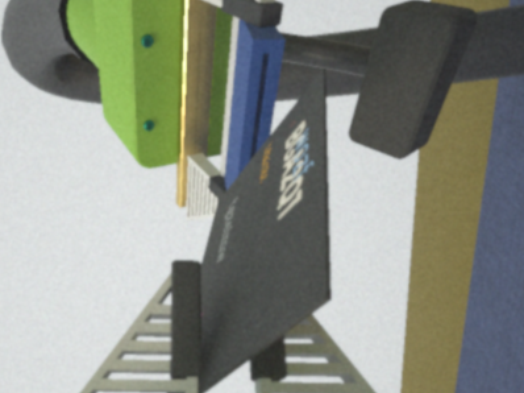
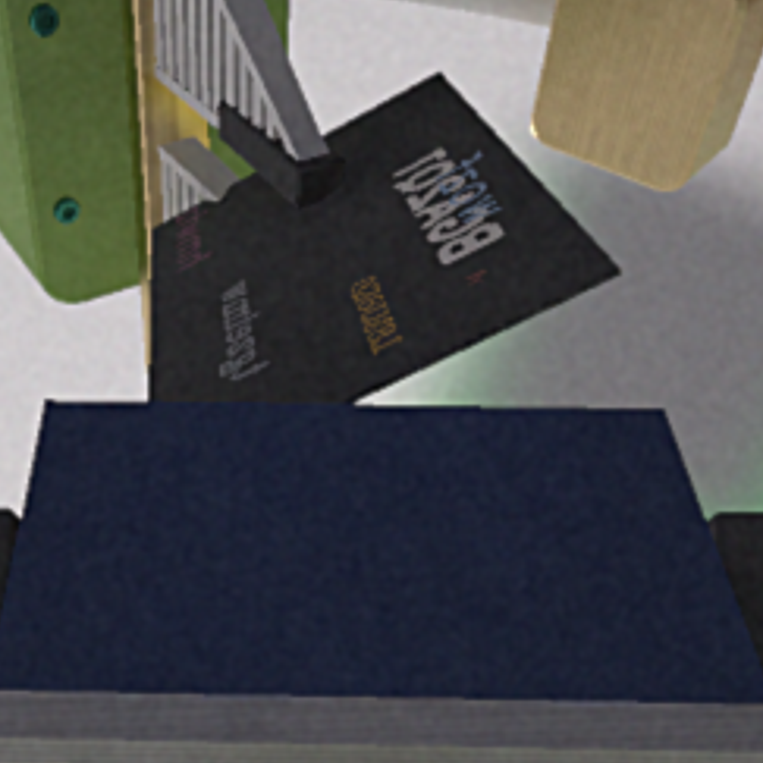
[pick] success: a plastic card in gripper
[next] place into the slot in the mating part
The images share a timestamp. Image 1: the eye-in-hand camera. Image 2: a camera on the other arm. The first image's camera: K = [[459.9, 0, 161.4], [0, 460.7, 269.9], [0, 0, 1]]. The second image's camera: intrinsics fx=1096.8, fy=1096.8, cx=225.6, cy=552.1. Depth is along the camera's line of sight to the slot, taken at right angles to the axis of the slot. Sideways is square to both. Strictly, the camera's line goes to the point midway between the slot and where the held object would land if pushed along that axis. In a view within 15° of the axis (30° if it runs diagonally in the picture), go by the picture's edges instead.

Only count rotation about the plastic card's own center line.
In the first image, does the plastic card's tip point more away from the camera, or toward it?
Away
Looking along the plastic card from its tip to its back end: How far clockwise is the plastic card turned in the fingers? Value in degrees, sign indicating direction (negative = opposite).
-27
